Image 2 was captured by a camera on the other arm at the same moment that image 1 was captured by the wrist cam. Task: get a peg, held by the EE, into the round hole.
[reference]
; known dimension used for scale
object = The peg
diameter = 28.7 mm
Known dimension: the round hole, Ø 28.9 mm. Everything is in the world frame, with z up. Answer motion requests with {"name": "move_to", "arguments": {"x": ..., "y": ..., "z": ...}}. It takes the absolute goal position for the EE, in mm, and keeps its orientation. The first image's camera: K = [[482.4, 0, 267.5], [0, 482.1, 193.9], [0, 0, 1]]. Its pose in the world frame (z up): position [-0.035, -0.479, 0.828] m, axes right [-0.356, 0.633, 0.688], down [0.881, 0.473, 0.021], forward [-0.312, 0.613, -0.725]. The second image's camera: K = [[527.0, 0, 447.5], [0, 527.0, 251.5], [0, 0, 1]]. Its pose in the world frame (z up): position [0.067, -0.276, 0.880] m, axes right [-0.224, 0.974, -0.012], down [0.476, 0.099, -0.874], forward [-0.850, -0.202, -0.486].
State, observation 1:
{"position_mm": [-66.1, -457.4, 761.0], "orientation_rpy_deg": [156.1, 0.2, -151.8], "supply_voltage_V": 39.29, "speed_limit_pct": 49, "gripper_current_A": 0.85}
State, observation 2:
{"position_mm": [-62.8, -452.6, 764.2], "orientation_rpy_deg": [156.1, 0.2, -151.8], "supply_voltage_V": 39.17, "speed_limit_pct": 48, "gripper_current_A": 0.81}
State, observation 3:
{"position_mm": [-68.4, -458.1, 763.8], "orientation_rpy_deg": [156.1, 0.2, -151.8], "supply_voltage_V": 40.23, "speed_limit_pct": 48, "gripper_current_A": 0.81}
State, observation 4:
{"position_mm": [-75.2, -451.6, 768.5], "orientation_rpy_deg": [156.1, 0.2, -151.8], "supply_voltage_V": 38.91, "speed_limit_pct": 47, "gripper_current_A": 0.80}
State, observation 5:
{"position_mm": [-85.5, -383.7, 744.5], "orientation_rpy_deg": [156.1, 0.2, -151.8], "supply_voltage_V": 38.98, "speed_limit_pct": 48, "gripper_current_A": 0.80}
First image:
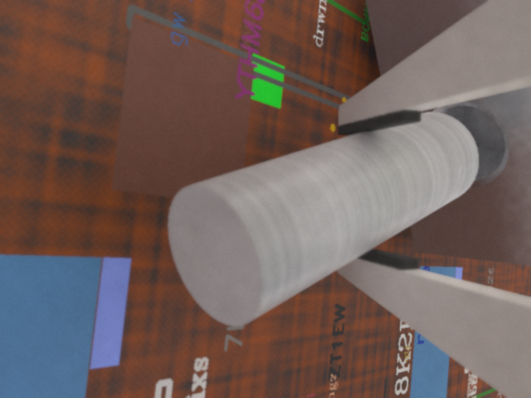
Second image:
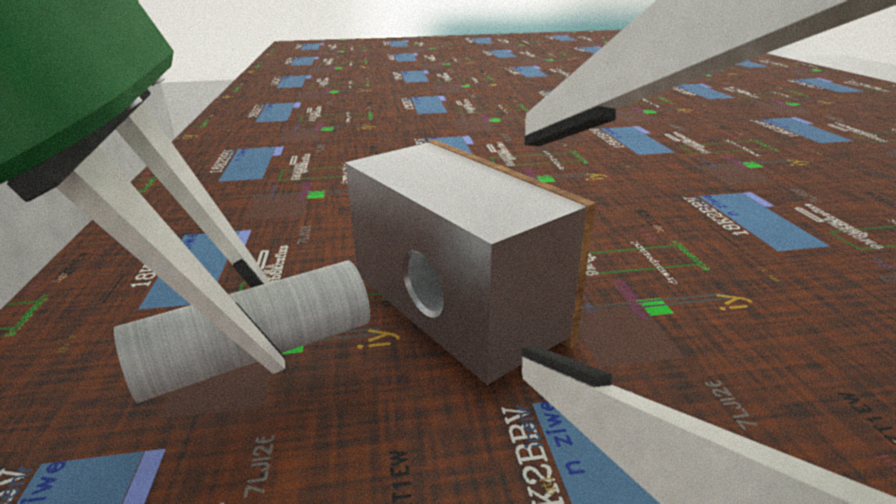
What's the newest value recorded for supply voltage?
38.98 V
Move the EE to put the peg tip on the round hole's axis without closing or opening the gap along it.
{"name": "move_to", "arguments": {"x": -81.8, "y": -379.2, "z": 739.5}}
